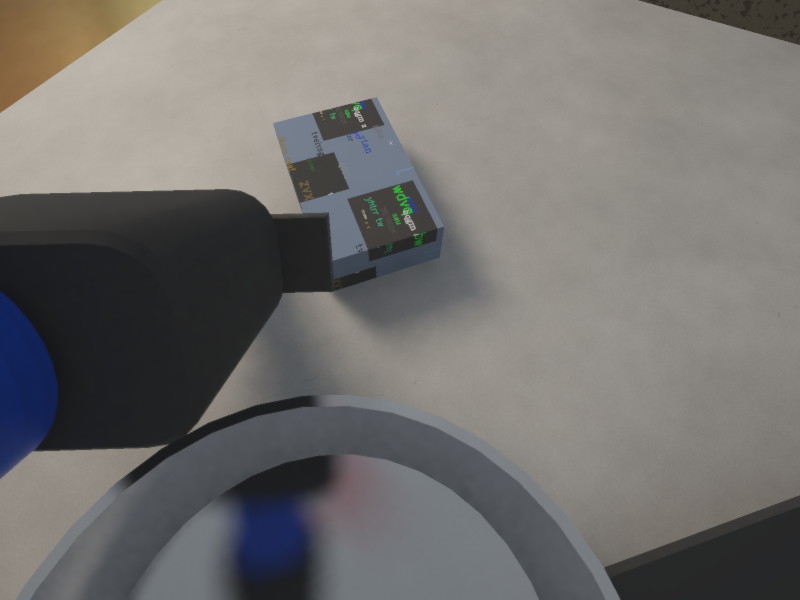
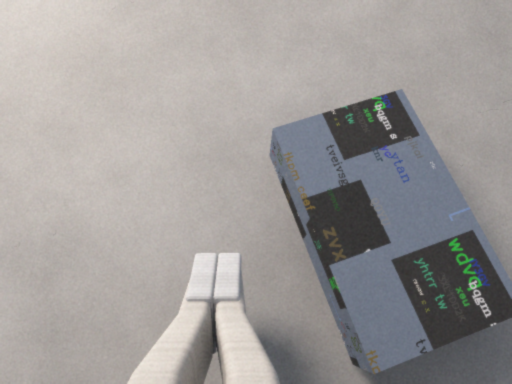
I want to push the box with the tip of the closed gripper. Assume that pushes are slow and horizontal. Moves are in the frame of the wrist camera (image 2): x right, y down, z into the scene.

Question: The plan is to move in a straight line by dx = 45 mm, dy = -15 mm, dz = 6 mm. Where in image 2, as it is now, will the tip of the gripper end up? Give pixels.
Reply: (352, 232)

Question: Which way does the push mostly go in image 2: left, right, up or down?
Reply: right

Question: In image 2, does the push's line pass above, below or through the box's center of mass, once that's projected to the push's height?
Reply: Through it

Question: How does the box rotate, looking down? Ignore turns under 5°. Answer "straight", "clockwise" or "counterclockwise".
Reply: straight

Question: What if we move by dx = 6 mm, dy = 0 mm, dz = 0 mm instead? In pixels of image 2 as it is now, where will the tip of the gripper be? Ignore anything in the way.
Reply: (236, 280)

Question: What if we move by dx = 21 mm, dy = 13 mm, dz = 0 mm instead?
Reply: (282, 321)

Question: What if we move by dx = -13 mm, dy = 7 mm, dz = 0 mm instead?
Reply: (180, 300)

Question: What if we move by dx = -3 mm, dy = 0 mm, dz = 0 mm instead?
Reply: (209, 280)
